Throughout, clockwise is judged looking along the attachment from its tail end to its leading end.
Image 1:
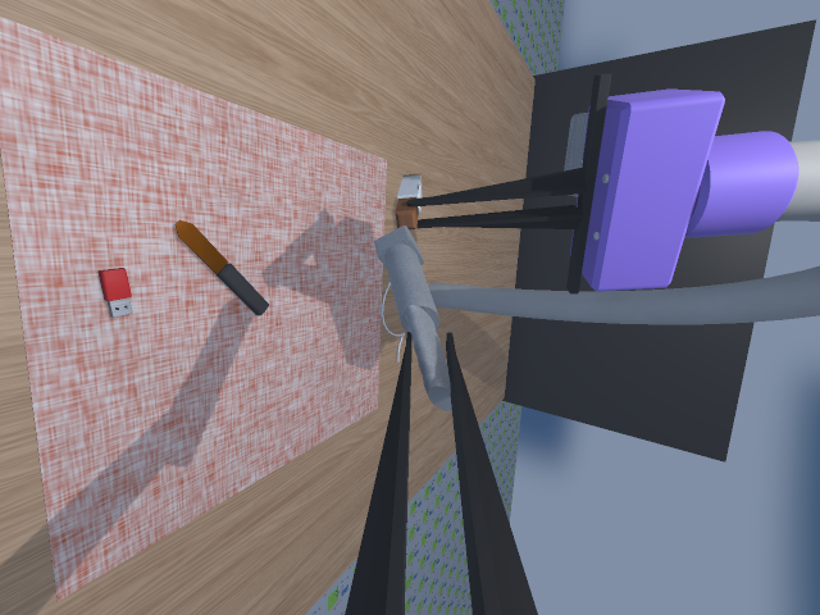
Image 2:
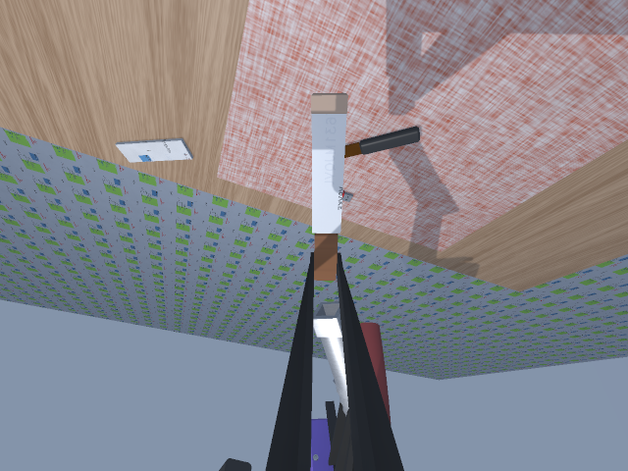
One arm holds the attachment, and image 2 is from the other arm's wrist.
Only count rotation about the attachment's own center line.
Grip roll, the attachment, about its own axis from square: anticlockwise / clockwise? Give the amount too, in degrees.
24° anticlockwise

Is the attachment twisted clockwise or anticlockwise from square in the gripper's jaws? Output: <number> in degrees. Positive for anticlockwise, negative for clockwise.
+24
